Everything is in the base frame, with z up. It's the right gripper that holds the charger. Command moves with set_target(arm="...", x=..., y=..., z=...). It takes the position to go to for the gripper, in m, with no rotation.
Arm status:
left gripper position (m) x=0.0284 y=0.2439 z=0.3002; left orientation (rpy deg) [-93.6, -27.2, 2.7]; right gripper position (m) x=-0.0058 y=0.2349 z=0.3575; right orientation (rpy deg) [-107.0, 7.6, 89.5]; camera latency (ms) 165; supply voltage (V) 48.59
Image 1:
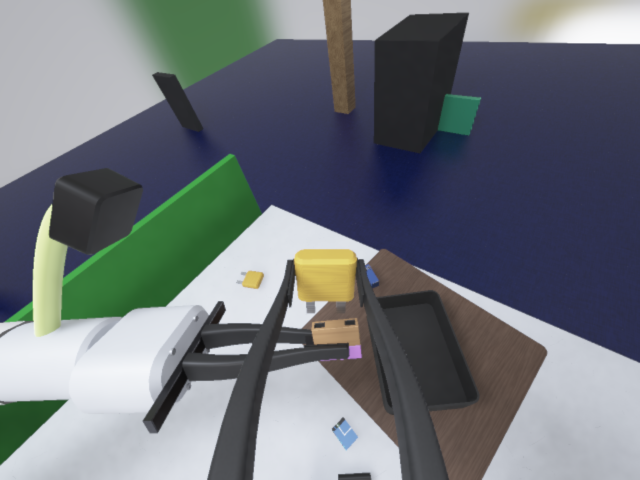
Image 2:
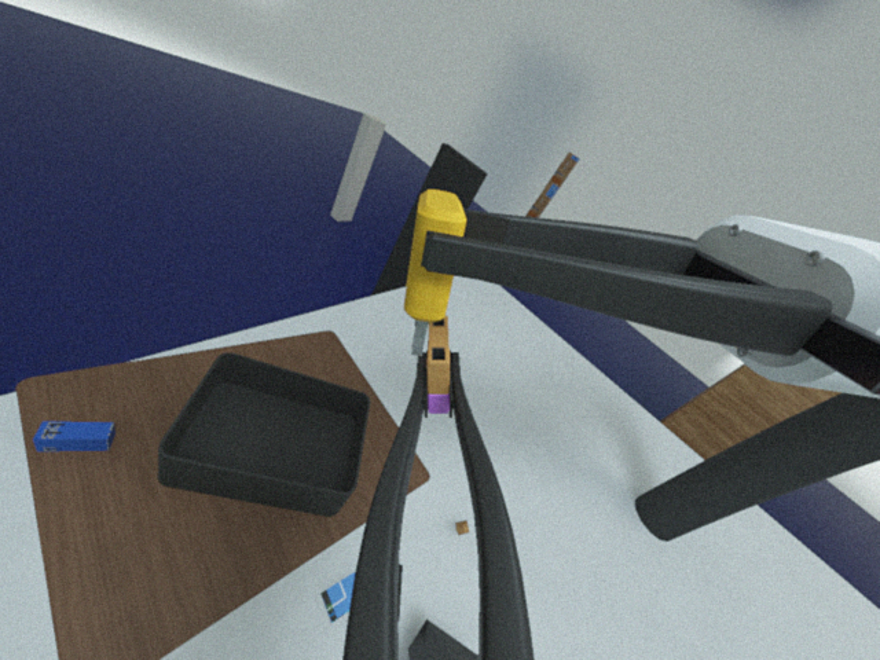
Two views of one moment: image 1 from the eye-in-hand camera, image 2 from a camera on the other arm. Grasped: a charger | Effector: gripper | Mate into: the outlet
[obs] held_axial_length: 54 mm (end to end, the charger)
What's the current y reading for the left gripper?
0.2439
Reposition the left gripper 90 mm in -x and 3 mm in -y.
set_target(arm="left", x=-0.0616, y=0.2409, z=0.3002)
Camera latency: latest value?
165 ms
